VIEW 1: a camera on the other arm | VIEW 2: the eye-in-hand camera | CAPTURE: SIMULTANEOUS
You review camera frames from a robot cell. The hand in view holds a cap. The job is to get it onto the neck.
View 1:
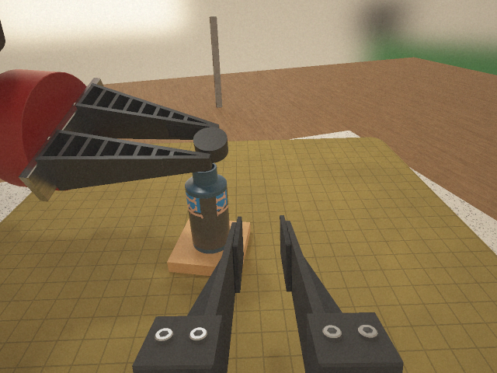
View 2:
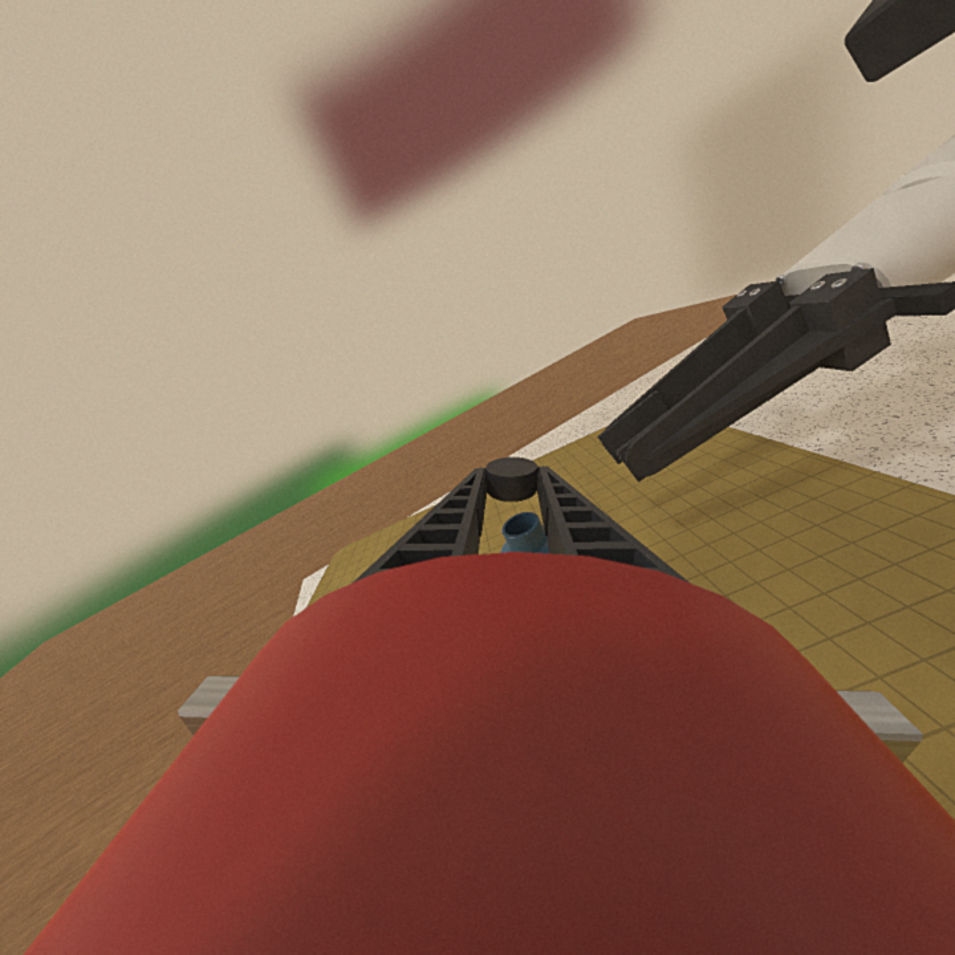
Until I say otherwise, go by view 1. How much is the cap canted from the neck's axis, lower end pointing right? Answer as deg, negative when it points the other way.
3
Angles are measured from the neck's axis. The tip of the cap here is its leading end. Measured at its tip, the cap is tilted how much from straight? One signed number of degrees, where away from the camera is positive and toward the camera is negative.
+21°
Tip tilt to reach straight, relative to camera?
21° toward the camera.
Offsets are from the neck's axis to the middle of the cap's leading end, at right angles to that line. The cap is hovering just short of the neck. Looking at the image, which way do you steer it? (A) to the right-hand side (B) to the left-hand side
B
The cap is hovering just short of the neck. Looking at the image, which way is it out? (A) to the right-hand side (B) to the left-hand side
A
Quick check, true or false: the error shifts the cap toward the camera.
True
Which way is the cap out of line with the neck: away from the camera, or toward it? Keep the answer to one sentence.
It is out of line toward the camera.
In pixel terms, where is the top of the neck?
(204, 166)
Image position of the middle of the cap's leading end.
(212, 151)
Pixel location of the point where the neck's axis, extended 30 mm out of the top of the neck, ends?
(200, 126)
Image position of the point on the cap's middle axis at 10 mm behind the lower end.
(210, 140)
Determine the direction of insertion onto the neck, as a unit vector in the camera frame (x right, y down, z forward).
[0.02, 0.85, 0.52]
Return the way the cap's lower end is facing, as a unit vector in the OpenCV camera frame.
[0.02, 0.61, 0.79]
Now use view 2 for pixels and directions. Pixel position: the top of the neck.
(519, 524)
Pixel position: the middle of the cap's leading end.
(511, 490)
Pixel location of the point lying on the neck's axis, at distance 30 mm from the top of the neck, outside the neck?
(492, 466)
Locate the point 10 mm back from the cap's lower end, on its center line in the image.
(511, 469)
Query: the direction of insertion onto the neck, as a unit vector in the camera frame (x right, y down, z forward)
[0.40, 0.83, 0.40]
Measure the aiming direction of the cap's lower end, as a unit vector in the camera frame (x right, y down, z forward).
[0.05, 0.91, 0.40]
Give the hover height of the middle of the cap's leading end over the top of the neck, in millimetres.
13.1 mm
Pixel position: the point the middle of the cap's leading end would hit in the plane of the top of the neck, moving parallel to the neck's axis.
(522, 513)
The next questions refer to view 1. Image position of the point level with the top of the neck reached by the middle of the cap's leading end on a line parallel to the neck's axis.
(213, 168)
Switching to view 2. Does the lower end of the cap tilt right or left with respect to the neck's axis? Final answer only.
left
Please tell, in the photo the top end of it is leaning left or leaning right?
right
